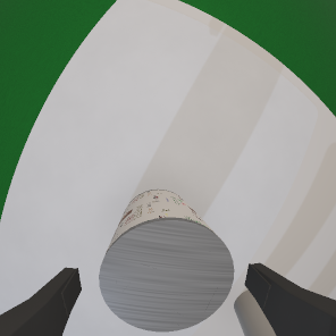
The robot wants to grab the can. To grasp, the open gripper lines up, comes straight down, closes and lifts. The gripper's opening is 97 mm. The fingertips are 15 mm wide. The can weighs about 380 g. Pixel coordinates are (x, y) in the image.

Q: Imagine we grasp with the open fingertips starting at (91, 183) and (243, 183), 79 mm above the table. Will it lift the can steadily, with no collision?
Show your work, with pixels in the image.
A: Way in: clear.
Between the pads: nothing. They close 7 mm to the side of it.
Answer: No.
